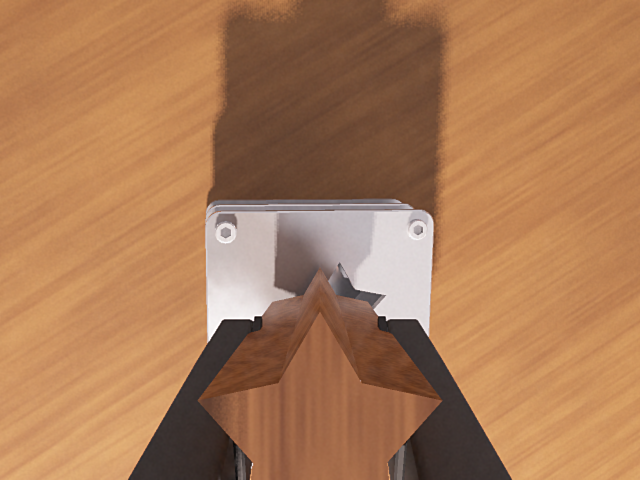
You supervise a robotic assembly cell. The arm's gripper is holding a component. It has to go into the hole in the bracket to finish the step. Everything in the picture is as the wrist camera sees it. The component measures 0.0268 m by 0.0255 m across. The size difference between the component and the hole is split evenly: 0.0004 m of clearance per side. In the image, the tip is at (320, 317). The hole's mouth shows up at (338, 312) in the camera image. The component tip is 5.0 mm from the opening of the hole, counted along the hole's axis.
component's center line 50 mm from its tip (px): (320, 347)
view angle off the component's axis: 7 degrees
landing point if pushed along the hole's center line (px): (317, 312)
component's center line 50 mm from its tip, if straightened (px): (361, 386)
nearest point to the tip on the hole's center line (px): (342, 317)
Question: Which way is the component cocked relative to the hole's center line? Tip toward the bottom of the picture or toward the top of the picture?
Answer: down
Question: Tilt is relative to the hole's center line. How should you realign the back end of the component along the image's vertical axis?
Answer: Tilt it down
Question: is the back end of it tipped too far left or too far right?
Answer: left
